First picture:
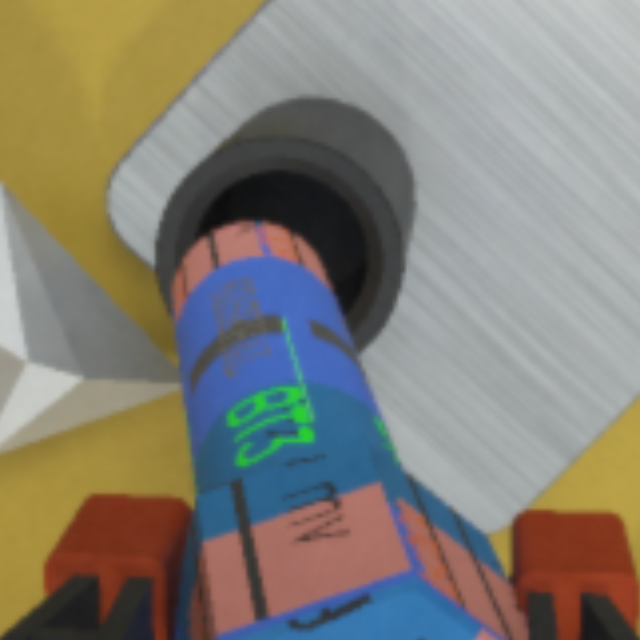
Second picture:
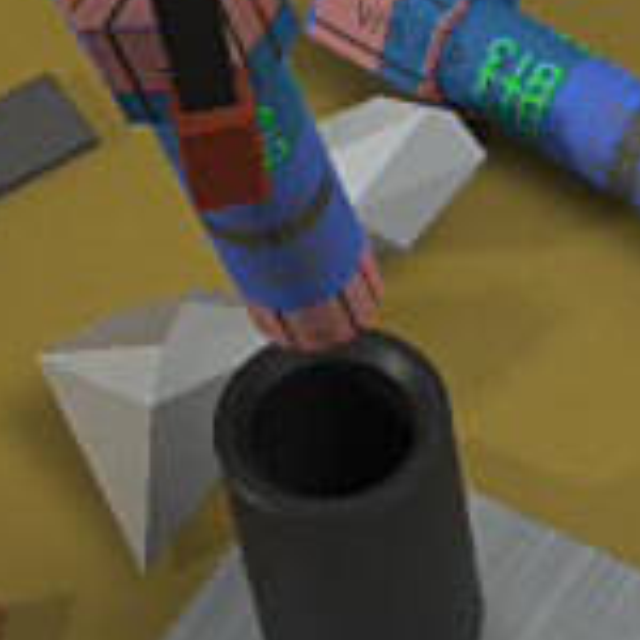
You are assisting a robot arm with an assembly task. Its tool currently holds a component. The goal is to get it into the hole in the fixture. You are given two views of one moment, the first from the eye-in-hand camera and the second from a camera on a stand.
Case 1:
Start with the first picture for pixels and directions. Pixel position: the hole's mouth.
(278, 260)

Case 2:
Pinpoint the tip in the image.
(250, 298)

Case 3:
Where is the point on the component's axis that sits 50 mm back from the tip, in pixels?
(298, 483)

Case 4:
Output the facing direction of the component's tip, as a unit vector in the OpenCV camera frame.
[-0.25, -0.29, 0.92]

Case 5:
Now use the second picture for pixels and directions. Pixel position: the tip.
(313, 287)

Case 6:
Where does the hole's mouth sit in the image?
(331, 419)

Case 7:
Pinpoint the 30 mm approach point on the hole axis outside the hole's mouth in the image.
(302, 284)

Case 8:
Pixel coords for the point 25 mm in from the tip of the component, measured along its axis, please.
(272, 204)

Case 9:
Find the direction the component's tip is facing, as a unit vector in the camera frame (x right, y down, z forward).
[0.08, 0.39, 0.92]

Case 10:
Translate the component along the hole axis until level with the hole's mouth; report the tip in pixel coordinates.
(340, 417)

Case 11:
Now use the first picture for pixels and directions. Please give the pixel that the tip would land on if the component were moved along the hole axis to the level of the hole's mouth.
(278, 251)

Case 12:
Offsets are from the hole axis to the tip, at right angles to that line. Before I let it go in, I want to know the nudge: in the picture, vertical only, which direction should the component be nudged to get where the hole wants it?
Down

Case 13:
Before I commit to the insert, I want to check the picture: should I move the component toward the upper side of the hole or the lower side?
Move it toward the lower side in the picture.

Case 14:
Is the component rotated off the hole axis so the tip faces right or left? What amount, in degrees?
left, 11°

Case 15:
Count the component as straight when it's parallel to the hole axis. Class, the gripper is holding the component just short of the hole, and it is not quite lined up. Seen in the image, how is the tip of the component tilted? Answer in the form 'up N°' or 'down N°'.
up 7°

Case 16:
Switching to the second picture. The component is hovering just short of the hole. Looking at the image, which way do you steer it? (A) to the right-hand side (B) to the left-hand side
B

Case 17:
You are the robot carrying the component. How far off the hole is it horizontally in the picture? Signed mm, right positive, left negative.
+1 mm
